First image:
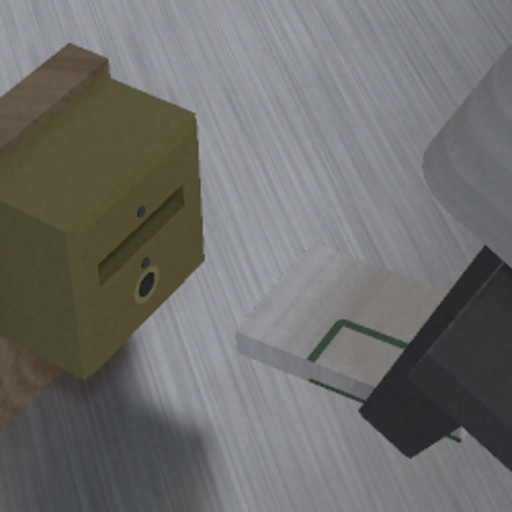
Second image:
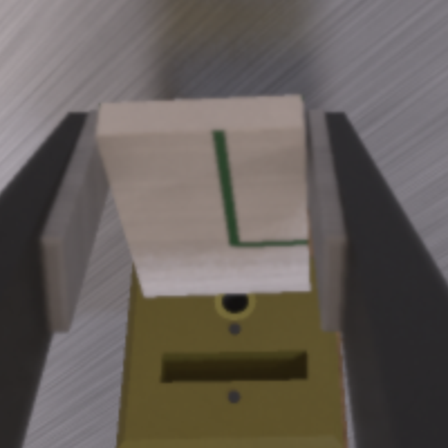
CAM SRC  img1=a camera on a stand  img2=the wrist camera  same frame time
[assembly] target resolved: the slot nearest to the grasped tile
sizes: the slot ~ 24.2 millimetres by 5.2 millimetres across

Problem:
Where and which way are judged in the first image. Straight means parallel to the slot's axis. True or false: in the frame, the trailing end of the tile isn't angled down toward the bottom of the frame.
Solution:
True
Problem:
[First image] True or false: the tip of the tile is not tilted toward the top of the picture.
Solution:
True
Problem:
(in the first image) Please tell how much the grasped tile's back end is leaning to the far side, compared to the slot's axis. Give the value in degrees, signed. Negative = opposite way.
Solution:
-2
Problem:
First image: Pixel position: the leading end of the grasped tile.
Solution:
(274, 296)
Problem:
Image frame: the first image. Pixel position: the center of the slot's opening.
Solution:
(142, 234)
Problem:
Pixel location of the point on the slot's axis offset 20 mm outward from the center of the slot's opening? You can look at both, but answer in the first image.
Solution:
(238, 279)
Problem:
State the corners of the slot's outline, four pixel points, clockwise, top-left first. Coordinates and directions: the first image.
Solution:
(97, 265), (182, 183), (184, 205), (100, 287)
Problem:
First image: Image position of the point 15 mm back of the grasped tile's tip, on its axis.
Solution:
(354, 326)
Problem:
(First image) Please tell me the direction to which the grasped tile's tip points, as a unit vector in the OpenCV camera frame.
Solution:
[-0.84, -0.27, 0.47]
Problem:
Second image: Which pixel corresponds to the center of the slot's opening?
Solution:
(234, 366)
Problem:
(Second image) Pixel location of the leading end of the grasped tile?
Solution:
(227, 279)
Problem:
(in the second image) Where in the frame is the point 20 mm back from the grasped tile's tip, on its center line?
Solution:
(215, 206)
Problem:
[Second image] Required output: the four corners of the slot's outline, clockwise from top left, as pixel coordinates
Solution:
(162, 353), (307, 350), (308, 379), (160, 382)
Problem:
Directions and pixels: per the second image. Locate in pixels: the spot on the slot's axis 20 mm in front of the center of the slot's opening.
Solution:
(229, 304)
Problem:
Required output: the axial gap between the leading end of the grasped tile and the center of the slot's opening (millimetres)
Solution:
27.2 mm
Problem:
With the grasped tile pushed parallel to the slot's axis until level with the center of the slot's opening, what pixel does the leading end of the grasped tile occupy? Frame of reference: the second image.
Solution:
(234, 366)
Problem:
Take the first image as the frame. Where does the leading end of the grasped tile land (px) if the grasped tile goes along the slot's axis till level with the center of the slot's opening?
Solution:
(142, 234)
